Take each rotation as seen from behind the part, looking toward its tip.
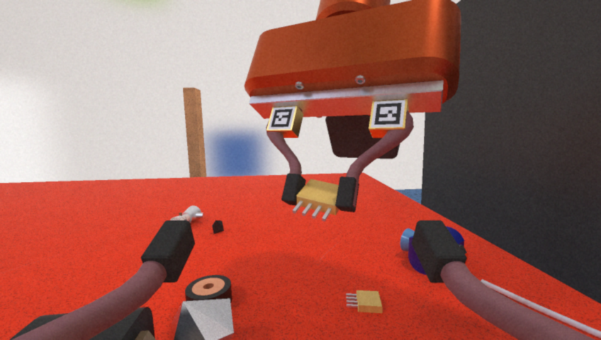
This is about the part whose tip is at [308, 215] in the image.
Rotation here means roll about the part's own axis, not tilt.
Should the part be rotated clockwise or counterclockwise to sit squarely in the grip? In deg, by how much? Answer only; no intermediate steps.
Clockwise, 9°

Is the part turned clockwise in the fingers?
No
